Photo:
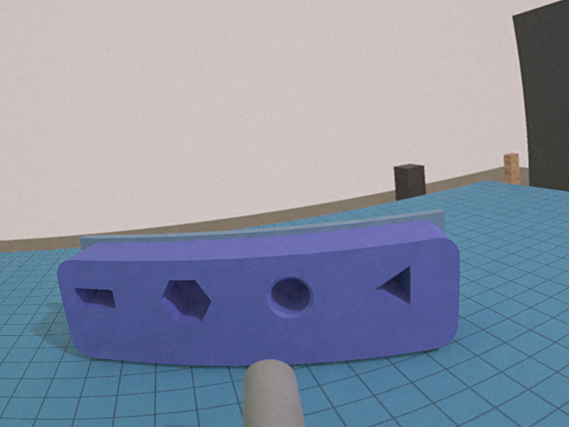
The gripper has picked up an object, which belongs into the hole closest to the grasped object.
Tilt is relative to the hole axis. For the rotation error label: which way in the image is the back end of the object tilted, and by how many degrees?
Right, 9°

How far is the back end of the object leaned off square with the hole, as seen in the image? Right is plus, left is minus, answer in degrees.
9°

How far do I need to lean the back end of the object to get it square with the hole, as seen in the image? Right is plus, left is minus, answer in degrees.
-9°

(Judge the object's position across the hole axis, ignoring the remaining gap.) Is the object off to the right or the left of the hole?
It's off to the left.

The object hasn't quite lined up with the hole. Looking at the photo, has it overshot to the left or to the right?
It has overshot to the left.

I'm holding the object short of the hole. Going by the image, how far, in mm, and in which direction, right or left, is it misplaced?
2.7 mm, left
